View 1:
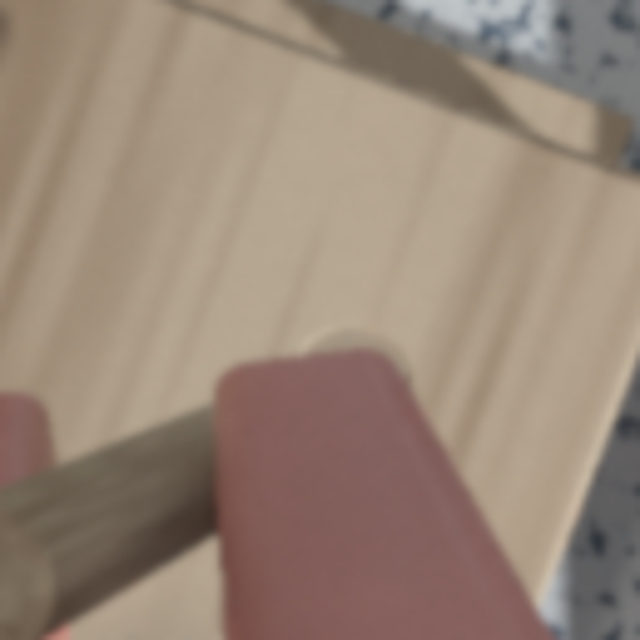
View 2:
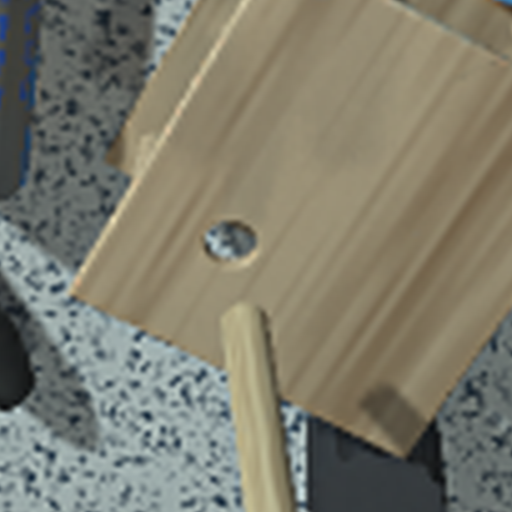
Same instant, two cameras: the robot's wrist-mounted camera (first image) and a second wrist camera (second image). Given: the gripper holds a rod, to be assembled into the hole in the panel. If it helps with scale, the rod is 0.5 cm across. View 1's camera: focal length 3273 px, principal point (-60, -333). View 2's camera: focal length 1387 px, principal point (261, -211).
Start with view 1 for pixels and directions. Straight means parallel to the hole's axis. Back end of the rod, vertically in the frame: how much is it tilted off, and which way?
8°, up
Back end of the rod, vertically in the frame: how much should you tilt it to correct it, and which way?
8°, down
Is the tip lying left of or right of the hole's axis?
left
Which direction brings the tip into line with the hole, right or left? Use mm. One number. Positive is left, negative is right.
-2
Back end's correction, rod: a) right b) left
a
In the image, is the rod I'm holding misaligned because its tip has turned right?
Yes
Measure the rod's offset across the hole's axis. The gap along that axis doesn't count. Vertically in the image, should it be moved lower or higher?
Lower
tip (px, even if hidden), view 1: (312, 417)
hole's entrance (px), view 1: (350, 386)
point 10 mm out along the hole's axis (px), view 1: (356, 431)
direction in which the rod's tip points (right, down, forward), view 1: [0.28, 0.13, 0.95]
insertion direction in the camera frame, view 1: [0.10, 0.00, 1.00]
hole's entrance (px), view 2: (231, 244)
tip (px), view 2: (244, 320)
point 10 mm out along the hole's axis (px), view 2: (226, 300)
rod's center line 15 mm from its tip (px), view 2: (261, 439)
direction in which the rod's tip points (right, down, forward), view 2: [-0.12, -0.43, 0.89]
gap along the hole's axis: 12 mm
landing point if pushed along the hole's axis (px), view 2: (249, 255)
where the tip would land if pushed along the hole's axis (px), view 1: (309, 366)
